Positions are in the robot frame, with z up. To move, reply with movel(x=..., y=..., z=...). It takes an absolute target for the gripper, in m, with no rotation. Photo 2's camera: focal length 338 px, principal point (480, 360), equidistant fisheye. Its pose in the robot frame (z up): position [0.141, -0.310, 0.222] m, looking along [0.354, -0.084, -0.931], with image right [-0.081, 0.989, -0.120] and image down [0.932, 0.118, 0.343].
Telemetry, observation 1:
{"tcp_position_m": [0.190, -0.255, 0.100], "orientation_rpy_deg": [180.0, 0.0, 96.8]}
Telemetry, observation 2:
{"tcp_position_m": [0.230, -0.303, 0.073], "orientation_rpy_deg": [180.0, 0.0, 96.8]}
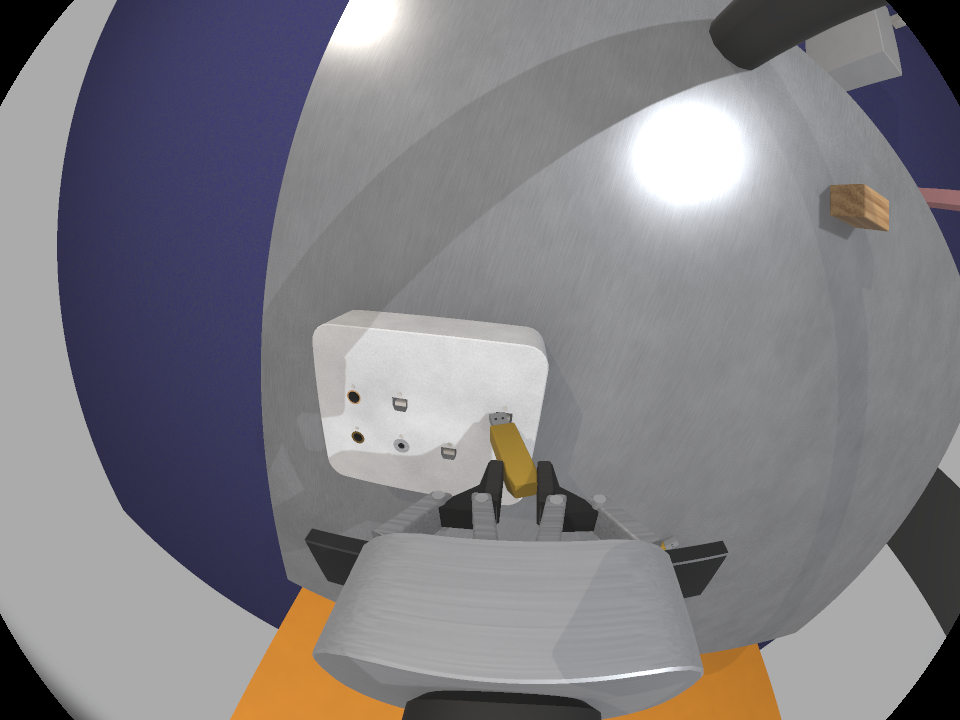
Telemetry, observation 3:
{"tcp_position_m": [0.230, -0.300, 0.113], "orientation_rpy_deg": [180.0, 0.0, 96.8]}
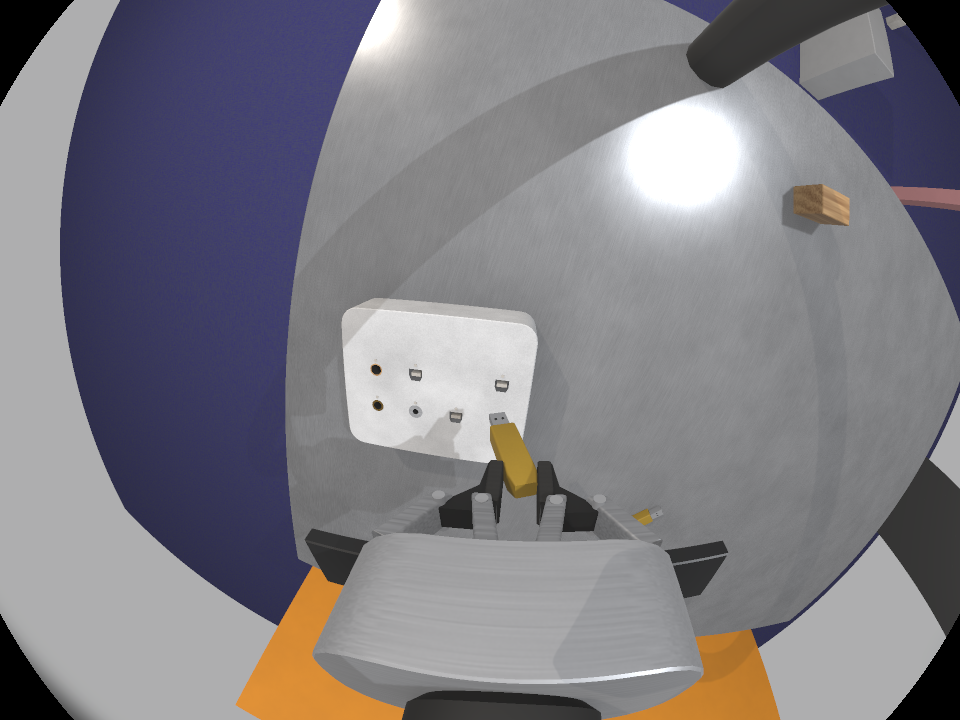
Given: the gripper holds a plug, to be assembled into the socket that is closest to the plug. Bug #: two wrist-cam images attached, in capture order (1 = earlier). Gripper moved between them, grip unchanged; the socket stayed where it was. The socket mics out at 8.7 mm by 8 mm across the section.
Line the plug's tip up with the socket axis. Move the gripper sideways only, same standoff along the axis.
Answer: movel(x=0.231, y=-0.300, z=0.113)

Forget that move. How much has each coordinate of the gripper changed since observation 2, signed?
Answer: [0.000, 0.003, 0.040]

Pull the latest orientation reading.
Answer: [180.0, 0.0, 96.8]
